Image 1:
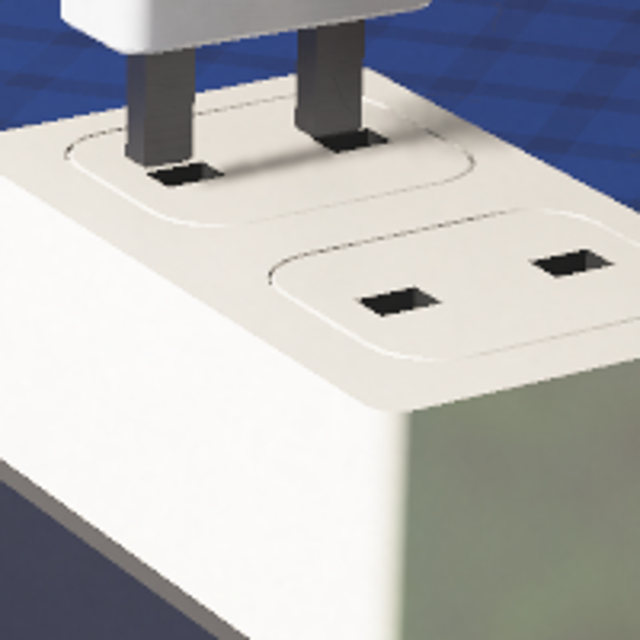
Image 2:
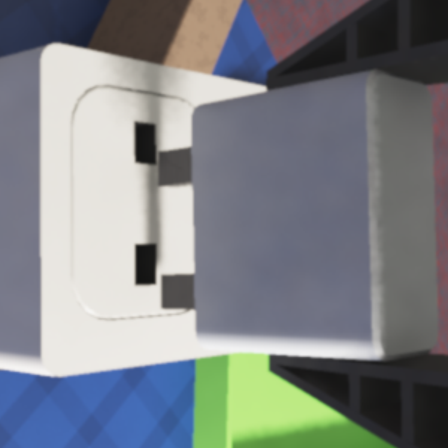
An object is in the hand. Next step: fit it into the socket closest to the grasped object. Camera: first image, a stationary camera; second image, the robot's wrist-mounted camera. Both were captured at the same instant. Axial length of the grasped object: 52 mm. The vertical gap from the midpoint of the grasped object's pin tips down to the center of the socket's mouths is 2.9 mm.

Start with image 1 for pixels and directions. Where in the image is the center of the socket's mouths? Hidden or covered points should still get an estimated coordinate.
(269, 157)
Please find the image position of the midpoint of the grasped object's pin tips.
(244, 146)
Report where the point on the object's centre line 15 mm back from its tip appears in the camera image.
(248, 15)
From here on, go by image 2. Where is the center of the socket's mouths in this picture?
(145, 203)
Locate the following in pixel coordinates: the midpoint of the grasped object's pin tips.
(165, 230)
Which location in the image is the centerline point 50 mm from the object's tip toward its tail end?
(397, 215)
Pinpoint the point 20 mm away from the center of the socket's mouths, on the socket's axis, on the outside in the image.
(225, 199)
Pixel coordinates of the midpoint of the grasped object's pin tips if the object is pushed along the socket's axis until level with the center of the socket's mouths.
(155, 230)
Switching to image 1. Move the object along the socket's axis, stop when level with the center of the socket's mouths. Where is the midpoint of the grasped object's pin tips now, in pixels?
(243, 171)
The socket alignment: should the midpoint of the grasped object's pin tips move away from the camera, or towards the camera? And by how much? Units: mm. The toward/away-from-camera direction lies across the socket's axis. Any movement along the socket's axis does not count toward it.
away, 4.5 mm
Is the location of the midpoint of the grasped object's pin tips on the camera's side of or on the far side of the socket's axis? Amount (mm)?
camera's side, 4.5 mm
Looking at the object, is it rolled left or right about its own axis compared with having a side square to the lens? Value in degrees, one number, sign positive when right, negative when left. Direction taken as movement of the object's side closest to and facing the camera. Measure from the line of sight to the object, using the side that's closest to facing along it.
32
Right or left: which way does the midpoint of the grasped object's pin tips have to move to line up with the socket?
right
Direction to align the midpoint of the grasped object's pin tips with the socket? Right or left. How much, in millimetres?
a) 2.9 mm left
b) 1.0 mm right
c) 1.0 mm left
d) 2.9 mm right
d
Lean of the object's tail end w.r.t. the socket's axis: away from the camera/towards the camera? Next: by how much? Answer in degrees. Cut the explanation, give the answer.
away, 1 degree
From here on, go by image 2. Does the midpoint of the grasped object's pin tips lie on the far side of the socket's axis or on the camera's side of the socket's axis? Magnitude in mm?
far side, 2.0 mm
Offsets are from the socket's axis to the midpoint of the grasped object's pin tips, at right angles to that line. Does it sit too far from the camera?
Yes.
